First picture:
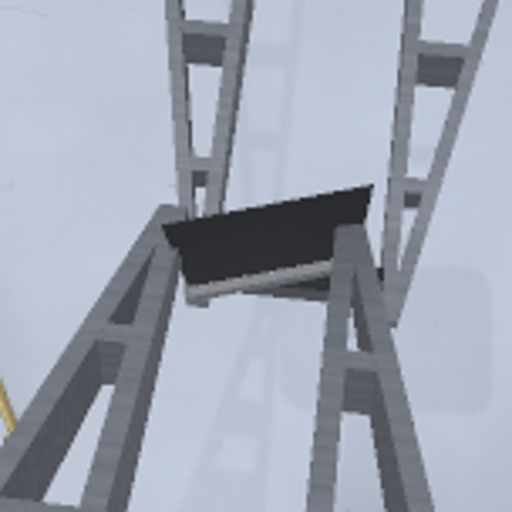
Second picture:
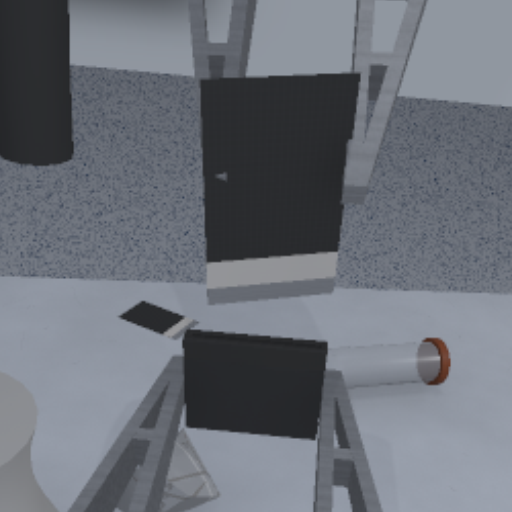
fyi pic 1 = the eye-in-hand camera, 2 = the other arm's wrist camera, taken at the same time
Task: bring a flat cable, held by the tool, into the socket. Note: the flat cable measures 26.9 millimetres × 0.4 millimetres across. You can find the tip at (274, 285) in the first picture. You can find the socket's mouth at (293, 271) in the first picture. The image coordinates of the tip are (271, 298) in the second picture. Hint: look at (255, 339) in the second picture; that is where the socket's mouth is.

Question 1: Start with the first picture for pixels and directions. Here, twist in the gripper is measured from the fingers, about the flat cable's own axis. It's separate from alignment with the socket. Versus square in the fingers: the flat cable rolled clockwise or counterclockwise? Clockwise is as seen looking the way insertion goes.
counterclockwise

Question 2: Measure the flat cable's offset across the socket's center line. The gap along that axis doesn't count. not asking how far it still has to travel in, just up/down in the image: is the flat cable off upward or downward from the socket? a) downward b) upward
a

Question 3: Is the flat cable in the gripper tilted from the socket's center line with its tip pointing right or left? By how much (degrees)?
left, 1 degree

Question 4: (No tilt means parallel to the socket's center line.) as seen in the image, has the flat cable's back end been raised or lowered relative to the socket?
it's been raised.

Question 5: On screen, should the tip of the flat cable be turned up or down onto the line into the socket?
up

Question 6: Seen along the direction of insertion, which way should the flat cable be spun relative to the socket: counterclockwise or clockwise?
It should be spun clockwise.

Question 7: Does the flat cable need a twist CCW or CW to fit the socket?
It needs an 18° twist CW.

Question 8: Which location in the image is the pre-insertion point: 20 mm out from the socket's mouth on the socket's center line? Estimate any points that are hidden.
(291, 253)

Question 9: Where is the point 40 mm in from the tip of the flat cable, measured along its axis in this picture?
(268, 213)

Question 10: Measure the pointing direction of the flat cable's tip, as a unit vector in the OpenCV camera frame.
[0.05, 0.22, 0.97]

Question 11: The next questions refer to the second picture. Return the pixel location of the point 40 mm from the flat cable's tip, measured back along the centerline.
(280, 98)

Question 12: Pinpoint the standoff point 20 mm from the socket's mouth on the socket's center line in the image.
(259, 251)

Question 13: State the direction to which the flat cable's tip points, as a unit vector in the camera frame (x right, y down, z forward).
[-0.02, 0.71, 0.70]

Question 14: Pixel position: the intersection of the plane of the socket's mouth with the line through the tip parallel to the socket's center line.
(269, 331)

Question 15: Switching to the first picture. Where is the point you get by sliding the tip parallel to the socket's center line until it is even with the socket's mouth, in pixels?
(275, 290)
